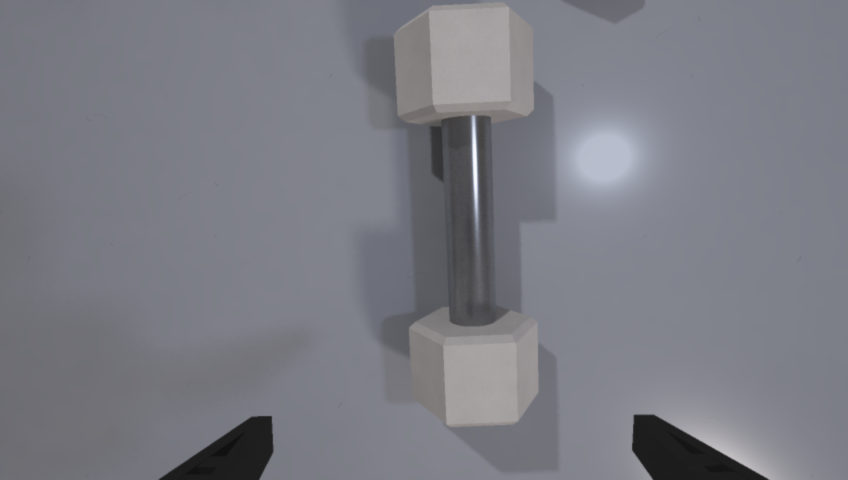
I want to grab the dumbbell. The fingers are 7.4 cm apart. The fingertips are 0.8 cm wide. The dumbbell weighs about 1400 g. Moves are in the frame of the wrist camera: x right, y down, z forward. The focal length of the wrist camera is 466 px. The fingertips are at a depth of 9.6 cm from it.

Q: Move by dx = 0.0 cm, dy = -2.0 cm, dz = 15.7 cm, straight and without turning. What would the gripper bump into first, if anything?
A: Nothing

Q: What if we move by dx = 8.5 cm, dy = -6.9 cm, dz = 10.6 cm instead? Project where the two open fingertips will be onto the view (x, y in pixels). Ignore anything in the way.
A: (548, 172) and (719, 171)

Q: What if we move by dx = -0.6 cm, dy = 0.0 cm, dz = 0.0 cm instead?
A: (242, 434) and (602, 432)

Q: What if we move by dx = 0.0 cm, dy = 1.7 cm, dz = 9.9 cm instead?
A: (349, 375) and (526, 375)

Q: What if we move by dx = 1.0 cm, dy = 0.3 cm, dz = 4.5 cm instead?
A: (354, 382) and (600, 381)

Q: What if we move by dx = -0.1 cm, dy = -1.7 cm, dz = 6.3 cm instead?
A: (329, 308) and (546, 307)

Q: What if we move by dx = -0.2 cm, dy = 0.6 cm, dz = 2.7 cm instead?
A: (298, 412) and (578, 411)
